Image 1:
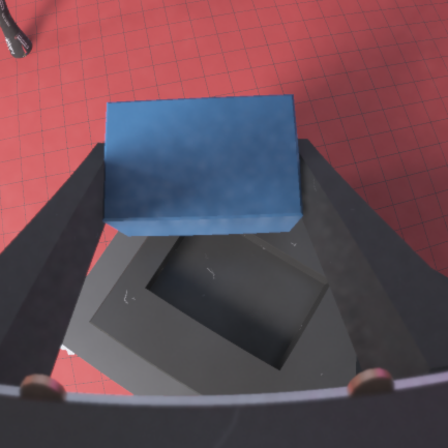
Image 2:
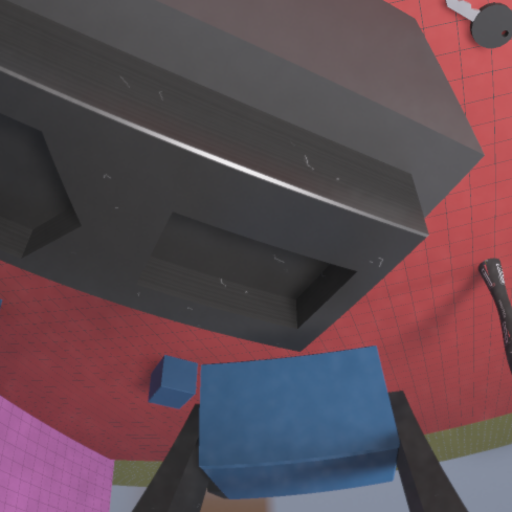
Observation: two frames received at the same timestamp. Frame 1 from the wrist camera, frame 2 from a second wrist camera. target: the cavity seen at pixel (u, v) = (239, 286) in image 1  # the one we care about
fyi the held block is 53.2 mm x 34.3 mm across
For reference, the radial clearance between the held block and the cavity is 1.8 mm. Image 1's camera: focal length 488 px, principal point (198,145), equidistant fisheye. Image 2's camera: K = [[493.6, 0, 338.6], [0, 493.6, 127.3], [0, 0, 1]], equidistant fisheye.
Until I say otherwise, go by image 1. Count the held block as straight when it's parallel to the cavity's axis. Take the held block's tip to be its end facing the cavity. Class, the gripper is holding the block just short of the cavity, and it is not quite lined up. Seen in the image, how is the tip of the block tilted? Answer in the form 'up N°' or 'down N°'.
up 5°
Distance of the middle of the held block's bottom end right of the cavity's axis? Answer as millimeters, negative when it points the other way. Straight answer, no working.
-11.7
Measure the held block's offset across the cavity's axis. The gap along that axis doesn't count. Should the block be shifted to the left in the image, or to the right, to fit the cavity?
It should be shifted to the right.
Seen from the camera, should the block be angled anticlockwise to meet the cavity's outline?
No
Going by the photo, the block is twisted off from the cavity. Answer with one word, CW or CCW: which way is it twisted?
CCW
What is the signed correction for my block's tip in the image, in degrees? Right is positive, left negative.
-3°
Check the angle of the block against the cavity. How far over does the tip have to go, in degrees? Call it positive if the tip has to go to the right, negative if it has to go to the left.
-3°
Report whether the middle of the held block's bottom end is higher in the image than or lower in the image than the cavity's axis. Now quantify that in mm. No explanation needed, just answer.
32.2 mm higher
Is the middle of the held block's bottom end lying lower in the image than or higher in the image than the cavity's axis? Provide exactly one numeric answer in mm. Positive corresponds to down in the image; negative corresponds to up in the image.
-32.2
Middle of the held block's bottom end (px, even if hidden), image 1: (206,184)
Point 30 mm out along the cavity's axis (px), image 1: (246,275)
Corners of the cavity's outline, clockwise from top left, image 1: (201,202), (332,280), (279,370), (144,287)
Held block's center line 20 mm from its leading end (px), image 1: (203,169)
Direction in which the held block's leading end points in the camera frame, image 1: [0.07, 0.30, 0.95]
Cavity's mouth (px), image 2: (243,280)
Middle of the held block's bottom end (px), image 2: (294,382)
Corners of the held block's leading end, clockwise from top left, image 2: (203,364), (373,345), (372,393), (226,409)
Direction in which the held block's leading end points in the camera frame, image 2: [-0.14, -0.53, 0.84]
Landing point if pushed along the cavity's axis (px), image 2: (291,330)
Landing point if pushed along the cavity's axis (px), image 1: (206,200)
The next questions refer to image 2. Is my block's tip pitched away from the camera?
Yes.
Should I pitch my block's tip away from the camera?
No.
